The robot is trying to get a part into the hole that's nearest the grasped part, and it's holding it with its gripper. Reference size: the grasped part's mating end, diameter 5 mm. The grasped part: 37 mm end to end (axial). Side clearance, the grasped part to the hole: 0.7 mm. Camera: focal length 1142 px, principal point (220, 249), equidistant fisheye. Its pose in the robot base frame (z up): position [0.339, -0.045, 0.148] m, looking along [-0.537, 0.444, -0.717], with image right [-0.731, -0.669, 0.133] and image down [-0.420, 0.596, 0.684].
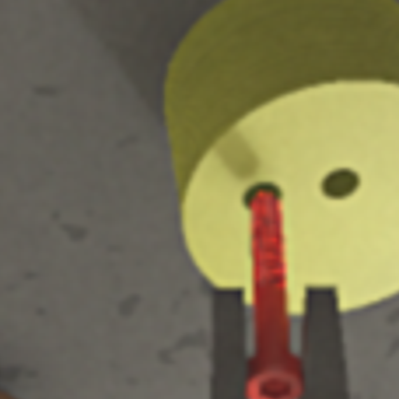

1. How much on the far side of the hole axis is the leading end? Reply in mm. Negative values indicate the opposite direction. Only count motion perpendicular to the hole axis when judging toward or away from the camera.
-1.0
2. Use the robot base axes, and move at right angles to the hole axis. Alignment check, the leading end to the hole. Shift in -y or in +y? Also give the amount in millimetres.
+y, 0.7 mm
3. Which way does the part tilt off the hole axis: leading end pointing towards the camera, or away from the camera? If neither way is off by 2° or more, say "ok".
Away
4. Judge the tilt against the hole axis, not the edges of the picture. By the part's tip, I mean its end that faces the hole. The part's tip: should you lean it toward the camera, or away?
toward
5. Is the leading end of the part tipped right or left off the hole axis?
Right
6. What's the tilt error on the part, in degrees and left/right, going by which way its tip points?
7° right
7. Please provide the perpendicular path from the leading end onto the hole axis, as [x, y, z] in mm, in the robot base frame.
[-0.7, 0.7, 0.0]
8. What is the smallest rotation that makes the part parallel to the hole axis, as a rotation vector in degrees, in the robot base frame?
[3, -8, 0]
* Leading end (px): (265, 206)
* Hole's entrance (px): (262, 197)
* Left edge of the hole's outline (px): (242, 202)
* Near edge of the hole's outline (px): (258, 182)
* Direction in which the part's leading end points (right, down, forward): [0.00, -0.65, 0.76]
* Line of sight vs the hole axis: 42°
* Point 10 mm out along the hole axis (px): (273, 241)
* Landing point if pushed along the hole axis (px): (262, 192)
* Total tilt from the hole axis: 8°
